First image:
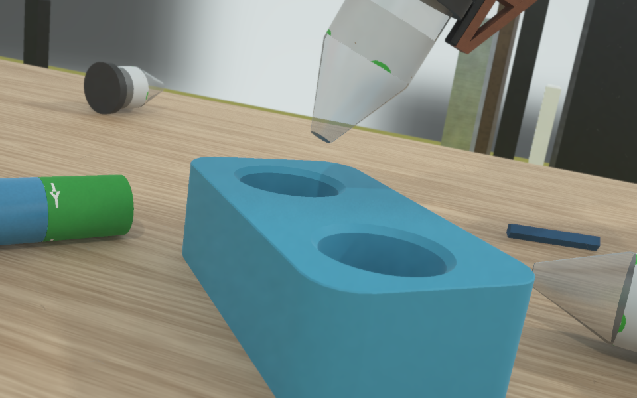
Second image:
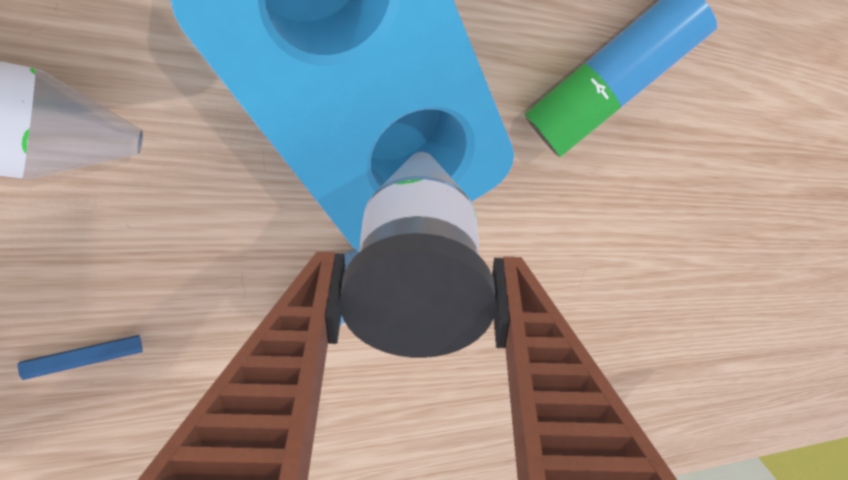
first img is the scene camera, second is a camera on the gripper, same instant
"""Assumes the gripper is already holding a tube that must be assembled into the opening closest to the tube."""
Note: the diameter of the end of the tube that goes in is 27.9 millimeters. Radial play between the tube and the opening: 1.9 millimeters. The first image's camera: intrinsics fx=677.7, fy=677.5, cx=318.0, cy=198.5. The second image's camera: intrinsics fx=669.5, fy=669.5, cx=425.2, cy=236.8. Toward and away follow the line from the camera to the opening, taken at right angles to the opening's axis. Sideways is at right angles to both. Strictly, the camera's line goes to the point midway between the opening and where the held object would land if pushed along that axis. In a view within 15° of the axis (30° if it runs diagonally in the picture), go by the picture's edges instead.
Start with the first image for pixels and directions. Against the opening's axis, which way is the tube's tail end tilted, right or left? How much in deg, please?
22.4° right

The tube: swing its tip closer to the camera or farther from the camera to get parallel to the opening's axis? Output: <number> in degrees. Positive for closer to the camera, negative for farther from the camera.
0.0

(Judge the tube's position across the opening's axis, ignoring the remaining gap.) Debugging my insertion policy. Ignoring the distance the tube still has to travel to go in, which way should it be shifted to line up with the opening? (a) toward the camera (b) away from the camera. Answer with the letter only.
b

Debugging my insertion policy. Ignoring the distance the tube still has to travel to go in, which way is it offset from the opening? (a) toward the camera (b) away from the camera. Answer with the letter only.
a
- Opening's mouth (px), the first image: (290, 180)
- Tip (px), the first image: (320, 137)
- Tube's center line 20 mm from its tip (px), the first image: (356, 78)
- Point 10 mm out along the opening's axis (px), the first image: (294, 149)
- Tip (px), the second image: (421, 162)
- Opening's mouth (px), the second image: (422, 158)
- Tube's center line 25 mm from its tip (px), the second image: (420, 221)
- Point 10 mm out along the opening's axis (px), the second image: (434, 176)
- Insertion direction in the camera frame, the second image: [-0.37, -0.63, 0.69]
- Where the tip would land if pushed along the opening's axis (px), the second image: (400, 130)
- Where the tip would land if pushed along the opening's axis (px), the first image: (312, 192)
